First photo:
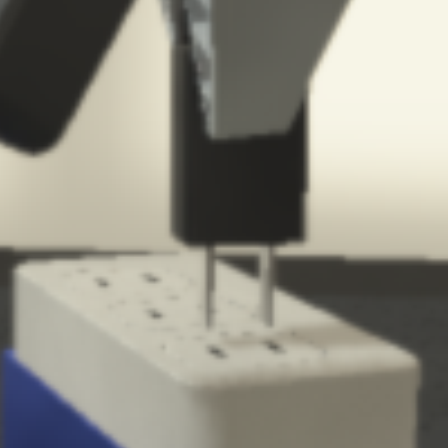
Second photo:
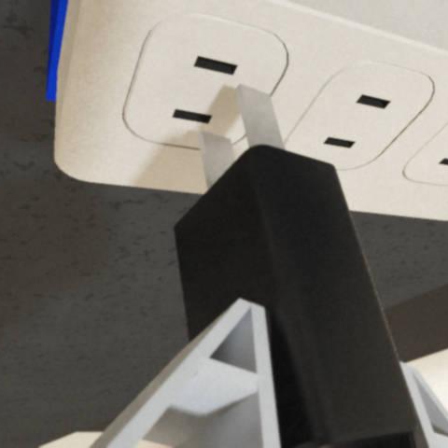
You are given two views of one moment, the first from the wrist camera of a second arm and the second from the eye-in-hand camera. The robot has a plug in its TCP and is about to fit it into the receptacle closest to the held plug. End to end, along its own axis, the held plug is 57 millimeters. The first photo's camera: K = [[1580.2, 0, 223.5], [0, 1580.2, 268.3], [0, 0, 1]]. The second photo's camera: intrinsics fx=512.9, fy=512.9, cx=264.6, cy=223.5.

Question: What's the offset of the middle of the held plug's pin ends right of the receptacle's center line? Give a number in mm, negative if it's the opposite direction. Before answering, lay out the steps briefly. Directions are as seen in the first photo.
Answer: Tip at [236, 325], receptacle at [245, 349]
Gap along the axis ≈ 3.8 mm
Pushed straight in, it lands at [235, 343]
Its miss has a component of 10.1 px left
Scale that way ≈ 4.88 px/mm
Offset = 10.1 / 4.88 = 2.1 mm
So: -2.1
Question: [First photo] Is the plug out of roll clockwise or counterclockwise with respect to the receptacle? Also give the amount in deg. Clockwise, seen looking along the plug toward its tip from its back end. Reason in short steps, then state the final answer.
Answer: Across its tip, its midline runs from [202, 327] to [269, 324]
Matched to the receptacle, that would run from [204, 328] to [267, 322]
So it's rolled about 11° clockwise
So: Clockwise, 11°
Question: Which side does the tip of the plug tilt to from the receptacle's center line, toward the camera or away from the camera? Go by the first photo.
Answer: Toward
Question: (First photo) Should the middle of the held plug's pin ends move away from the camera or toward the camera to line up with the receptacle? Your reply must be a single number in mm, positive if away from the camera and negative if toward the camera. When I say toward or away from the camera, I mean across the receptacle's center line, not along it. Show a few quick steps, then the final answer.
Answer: The first photo: tip at [236, 325], receptacle at [245, 349]
The second photo: tip at [232, 113], receptacle at [203, 92]
Let g be the gap along the axis, d the offset away from the first photo's camera, and s the offset to the right in the first photo
s ≈ -2.1 mm
In the first photo it looks 4.8 mm out along the axis: 0.96 g + 0.26 d = 4.8
In the second photo it looks 4.5 mm across the axis (right is positive): 0.63 d - 0.78 s = 4.5
Solving: g = 3.8 mm, d = 4.5 mm
So: -4.5
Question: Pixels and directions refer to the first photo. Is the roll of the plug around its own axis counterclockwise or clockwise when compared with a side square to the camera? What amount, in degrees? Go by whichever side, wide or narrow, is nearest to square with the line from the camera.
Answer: Hard to tell from this view: probably between 3° counterclockwise and 34° counterclockwise. I'd look again from closer, or from another side.
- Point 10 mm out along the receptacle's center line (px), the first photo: [247, 301]
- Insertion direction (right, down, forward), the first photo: [-0.03, 0.98, 0.21]
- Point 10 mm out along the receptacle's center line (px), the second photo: [210, 136]
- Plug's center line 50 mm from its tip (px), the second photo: [297, 400]
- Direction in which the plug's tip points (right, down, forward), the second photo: [-0.20, -0.86, 0.47]
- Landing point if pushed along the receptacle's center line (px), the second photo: [229, 98]
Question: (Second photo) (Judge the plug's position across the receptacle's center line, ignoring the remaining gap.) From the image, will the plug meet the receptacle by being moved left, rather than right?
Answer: Yes
